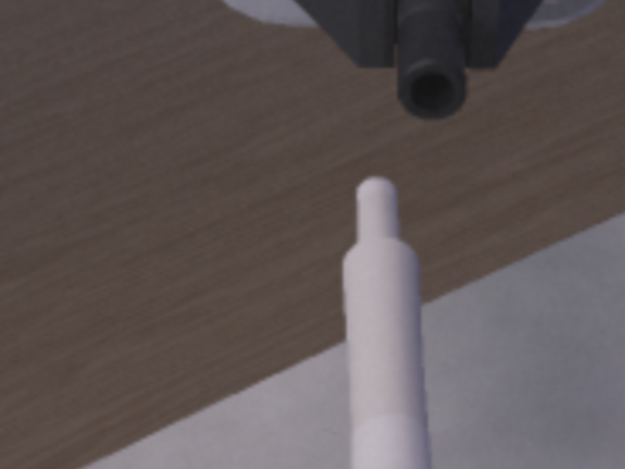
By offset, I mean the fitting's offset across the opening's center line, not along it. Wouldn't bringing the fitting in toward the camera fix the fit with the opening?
Yes

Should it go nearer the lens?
Yes

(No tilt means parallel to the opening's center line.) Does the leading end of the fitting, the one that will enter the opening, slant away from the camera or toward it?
toward

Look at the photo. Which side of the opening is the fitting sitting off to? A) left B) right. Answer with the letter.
A

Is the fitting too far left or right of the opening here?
left

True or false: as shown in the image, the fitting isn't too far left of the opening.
False

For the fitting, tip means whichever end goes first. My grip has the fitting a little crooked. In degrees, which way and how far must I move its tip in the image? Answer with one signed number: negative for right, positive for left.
-2°
